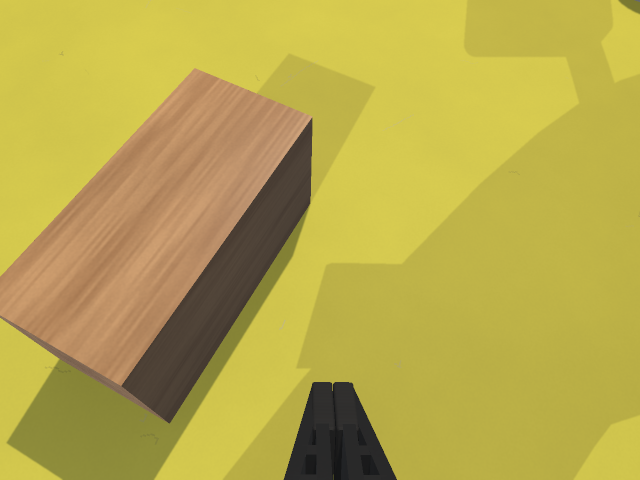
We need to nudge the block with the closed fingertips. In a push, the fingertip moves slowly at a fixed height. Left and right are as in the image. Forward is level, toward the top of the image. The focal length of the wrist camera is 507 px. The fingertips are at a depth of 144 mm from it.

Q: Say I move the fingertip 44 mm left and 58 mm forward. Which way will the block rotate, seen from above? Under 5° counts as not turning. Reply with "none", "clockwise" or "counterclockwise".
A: counterclockwise

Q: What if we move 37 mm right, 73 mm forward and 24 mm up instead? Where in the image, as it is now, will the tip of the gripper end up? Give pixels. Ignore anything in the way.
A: (448, 155)
